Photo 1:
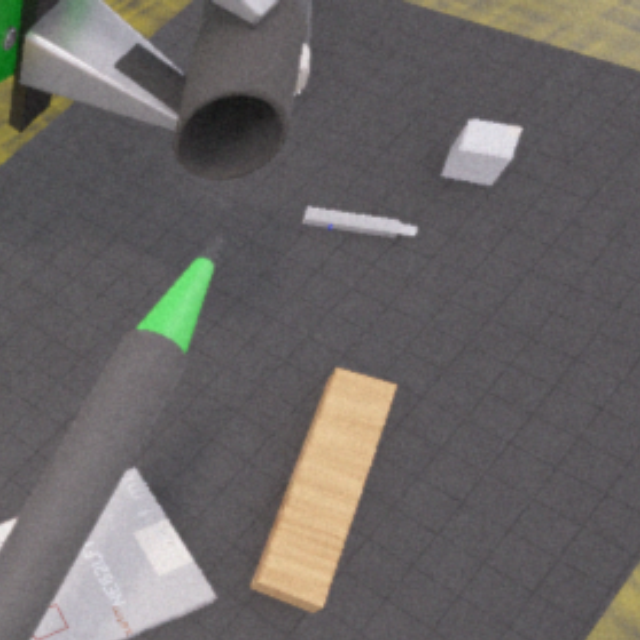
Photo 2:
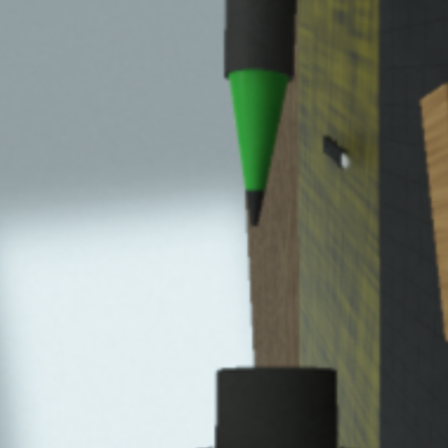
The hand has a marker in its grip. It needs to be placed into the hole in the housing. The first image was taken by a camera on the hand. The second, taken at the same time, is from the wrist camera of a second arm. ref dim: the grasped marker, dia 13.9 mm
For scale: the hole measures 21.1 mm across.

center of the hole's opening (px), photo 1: (228, 139)
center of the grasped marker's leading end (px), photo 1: (219, 238)
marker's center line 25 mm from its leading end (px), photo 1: (163, 335)
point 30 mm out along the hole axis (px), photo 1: (204, 255)
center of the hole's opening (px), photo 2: (276, 369)
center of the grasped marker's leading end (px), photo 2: (254, 226)
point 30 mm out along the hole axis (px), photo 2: (277, 220)
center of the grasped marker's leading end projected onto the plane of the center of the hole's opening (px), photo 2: (253, 369)
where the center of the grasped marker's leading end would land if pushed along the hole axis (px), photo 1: (242, 122)
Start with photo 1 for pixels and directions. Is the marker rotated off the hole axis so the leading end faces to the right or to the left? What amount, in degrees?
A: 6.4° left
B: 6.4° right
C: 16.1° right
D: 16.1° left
C
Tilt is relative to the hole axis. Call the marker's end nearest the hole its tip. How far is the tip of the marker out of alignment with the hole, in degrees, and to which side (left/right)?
16.1 degrees, right
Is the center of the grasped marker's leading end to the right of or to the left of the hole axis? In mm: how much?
right, 2.2 mm
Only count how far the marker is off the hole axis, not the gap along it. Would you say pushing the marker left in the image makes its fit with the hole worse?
No
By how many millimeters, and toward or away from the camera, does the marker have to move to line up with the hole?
4.2 mm away from the camera.
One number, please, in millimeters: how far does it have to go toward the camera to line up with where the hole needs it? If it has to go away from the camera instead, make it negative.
-4.2 mm
